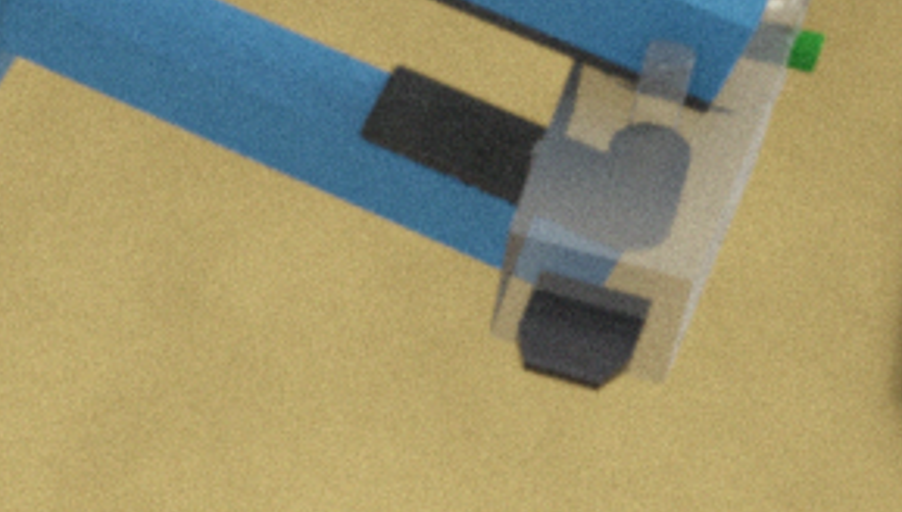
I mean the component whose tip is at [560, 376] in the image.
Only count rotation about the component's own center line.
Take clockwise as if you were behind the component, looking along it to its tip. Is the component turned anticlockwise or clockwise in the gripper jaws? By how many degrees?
11.0° clockwise

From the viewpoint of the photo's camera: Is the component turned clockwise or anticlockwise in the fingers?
Anticlockwise

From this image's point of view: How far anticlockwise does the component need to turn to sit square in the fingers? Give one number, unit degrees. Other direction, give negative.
-11.0
